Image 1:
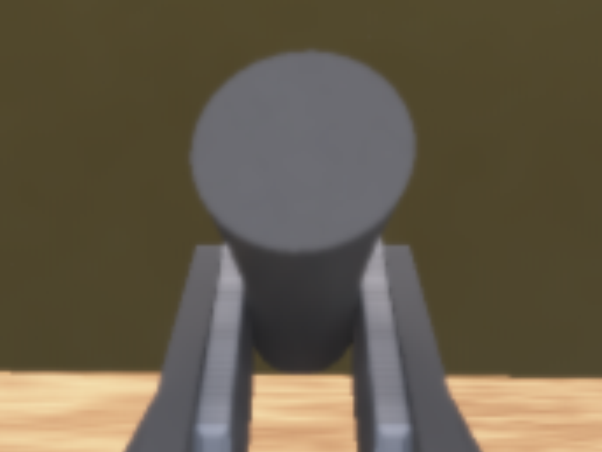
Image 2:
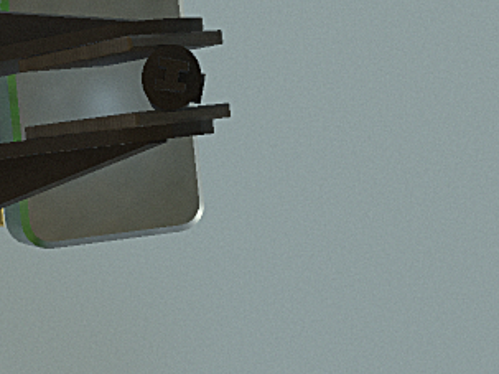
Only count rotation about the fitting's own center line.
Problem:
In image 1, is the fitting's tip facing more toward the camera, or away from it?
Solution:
away
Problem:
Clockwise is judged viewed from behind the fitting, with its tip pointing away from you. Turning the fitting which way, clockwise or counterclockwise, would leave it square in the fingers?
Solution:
clockwise
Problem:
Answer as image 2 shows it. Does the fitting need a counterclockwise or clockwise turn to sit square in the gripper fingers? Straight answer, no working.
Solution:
counterclockwise
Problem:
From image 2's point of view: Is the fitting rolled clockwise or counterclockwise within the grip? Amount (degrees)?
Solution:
clockwise, 15.8°
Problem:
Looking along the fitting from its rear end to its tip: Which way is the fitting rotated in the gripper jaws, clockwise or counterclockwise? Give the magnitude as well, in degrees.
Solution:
counterclockwise, 15.8°
